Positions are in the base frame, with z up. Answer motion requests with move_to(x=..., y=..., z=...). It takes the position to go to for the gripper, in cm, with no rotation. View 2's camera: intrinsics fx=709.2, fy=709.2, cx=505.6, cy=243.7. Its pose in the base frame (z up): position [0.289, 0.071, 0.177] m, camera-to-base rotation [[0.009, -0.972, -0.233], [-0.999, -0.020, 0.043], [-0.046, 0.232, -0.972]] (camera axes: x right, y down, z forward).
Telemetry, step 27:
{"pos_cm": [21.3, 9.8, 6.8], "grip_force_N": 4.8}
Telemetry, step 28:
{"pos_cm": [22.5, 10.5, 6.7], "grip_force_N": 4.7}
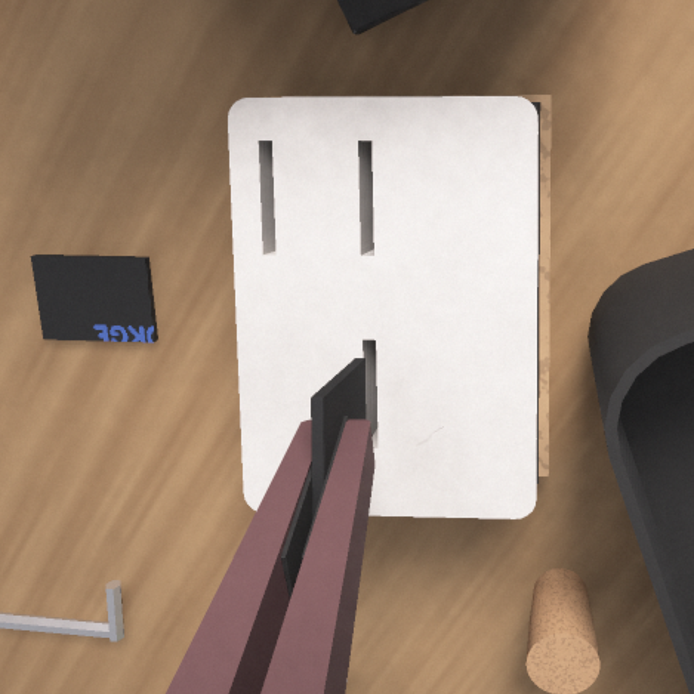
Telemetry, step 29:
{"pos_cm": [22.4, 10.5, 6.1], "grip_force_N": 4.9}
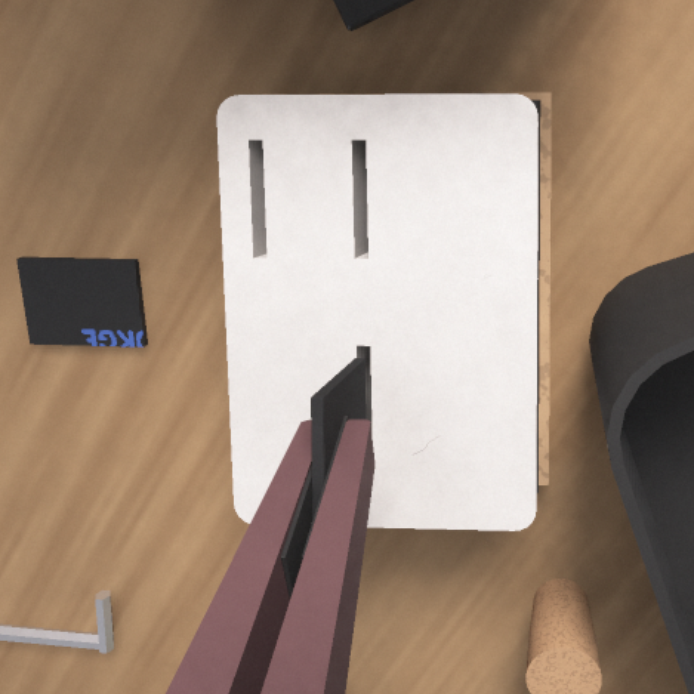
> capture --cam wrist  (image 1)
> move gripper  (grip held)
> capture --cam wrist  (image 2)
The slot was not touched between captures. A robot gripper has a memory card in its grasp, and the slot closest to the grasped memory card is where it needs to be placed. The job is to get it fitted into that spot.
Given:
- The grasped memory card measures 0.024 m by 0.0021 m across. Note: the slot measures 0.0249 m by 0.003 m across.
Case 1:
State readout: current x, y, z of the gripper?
[22.4, 10.5, 6.1]
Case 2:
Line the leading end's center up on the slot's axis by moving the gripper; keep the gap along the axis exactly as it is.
move_to(x=22.4, y=10.6, z=6.1)
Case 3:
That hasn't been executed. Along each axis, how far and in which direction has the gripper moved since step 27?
[1.1, 0.7, -0.7]
